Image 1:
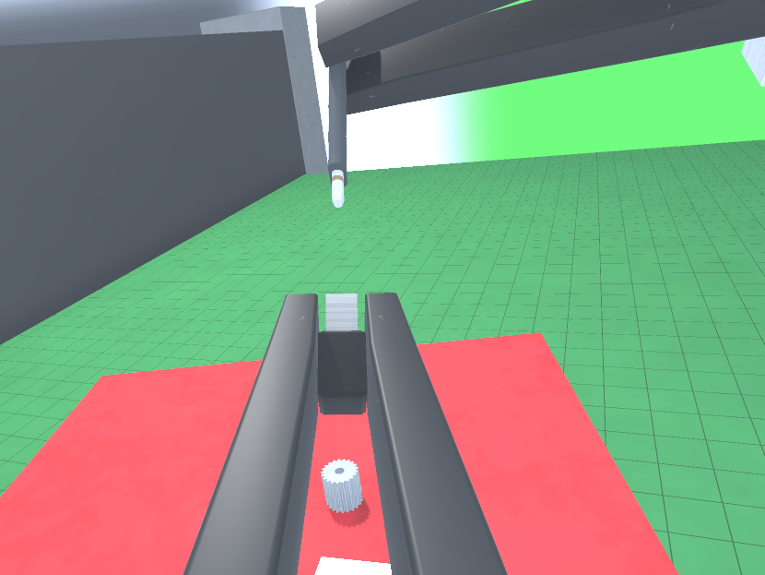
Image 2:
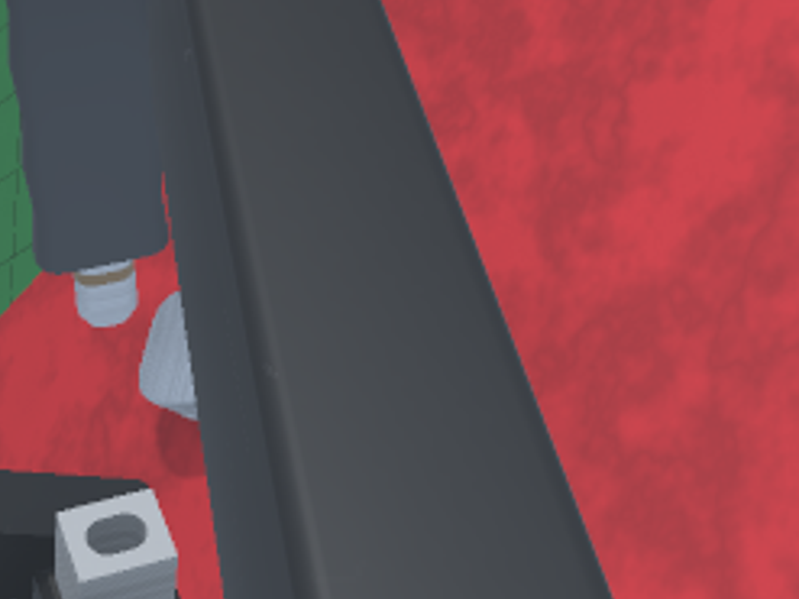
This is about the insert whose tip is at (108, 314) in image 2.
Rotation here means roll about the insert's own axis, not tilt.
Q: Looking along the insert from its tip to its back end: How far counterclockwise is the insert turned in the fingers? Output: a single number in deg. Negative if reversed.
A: -11
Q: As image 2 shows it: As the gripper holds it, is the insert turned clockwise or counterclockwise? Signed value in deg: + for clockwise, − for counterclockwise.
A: -11
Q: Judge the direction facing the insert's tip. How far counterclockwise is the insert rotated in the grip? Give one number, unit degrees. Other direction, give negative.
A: -11
